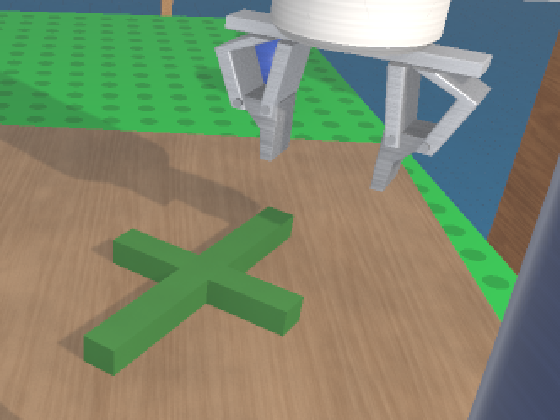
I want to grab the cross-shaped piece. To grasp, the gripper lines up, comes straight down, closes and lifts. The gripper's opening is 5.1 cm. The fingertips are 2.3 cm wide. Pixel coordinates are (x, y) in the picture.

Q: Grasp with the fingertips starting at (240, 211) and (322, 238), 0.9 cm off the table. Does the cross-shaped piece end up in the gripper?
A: Yes.
